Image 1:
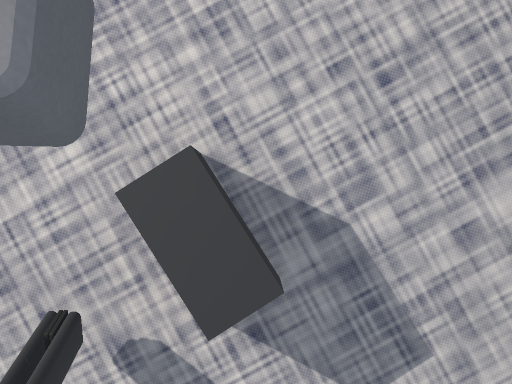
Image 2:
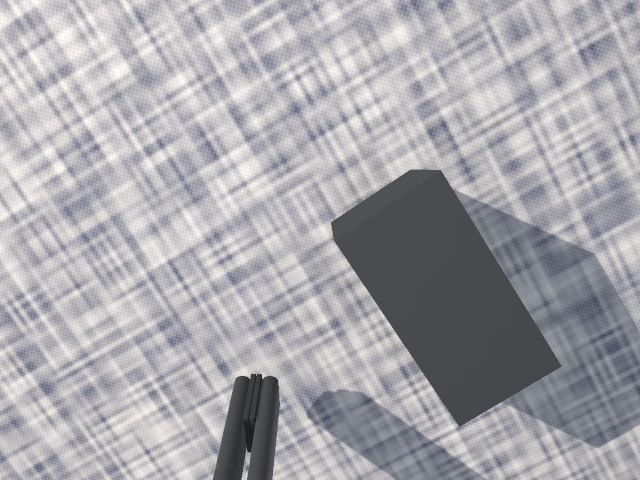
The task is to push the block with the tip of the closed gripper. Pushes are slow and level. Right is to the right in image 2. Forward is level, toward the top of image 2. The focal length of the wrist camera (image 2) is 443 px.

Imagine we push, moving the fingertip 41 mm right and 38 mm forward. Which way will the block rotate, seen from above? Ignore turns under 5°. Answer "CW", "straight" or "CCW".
CW
